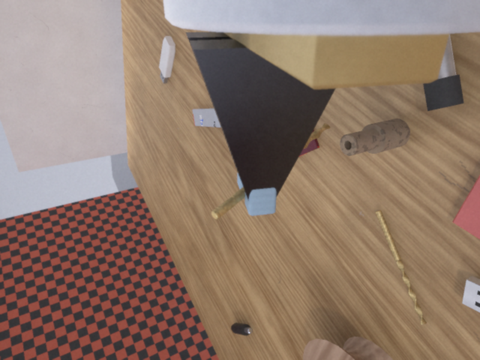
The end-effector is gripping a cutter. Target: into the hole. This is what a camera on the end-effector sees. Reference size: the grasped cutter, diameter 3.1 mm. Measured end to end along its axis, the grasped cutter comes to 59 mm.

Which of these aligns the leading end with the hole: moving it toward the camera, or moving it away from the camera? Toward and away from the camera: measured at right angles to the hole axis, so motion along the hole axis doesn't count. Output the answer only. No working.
away
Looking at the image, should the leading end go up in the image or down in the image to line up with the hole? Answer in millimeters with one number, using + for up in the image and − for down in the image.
-9.4
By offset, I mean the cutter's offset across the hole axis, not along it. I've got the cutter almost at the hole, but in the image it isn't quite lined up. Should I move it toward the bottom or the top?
bottom
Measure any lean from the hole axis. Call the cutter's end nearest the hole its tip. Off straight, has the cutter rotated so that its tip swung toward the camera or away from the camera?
Away from the camera
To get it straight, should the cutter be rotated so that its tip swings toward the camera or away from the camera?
Toward the camera
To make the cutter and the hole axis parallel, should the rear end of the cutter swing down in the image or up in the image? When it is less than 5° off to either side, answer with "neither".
up
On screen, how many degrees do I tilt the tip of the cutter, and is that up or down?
20°, down
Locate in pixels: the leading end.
(327, 125)
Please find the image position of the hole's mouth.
(347, 145)
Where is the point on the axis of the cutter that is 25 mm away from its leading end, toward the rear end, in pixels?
(285, 159)
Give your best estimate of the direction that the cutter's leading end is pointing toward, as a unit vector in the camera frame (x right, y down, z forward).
[0.71, -0.54, 0.46]
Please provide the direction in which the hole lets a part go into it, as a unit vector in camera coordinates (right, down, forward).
[0.85, -0.22, 0.48]
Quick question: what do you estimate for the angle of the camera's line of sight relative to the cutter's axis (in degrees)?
46
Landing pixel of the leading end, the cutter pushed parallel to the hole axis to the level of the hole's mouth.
(352, 120)
